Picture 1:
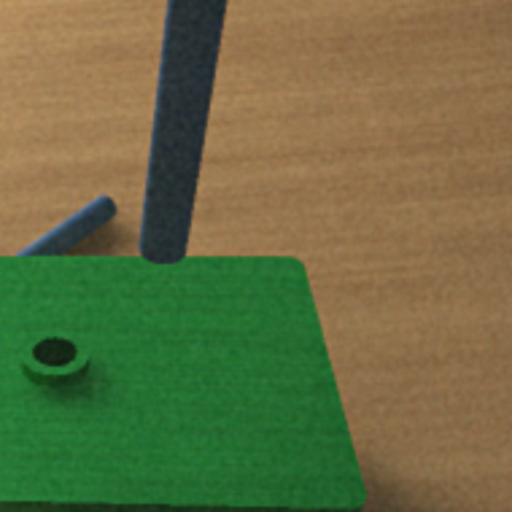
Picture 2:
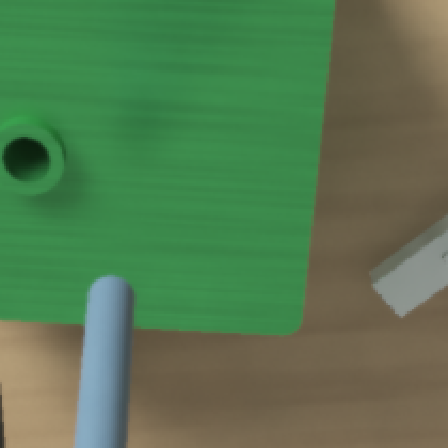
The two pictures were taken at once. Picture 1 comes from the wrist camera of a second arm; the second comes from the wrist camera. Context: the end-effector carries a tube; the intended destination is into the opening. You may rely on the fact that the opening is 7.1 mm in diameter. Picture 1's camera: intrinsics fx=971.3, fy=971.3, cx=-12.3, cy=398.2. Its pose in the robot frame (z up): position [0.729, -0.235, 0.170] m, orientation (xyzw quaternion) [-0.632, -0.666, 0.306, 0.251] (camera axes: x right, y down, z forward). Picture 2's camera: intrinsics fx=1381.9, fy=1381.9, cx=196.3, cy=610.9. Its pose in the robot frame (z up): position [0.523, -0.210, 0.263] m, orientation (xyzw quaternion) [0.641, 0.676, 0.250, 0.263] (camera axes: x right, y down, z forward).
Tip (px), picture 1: [162, 249]
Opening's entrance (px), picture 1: [55, 351]
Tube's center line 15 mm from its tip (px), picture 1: [176, 151]
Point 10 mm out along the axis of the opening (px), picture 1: [54, 301]
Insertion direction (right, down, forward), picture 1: [0.05, 0.72, 0.69]
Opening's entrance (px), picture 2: [26, 160]
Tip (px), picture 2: [112, 296]
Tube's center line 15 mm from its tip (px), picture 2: [107, 361]
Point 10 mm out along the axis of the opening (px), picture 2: [17, 190]
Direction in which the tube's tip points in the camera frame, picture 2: [0.00, -0.72, 0.70]
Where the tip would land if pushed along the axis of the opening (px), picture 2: [125, 213]
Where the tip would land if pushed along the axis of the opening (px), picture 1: [150, 385]
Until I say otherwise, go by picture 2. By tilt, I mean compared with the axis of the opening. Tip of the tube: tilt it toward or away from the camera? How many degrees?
Away, 3°
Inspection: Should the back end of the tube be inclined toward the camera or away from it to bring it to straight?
The back end should be inclined 3° toward the camera.
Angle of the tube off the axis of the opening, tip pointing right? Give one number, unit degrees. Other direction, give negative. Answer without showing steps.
-3
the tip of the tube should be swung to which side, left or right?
right
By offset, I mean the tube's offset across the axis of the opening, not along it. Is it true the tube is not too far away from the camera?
No
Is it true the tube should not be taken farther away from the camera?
Yes
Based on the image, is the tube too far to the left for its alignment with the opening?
No
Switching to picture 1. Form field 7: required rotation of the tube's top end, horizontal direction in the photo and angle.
Left, 2°
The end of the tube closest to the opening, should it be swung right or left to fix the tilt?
It should be swung right.
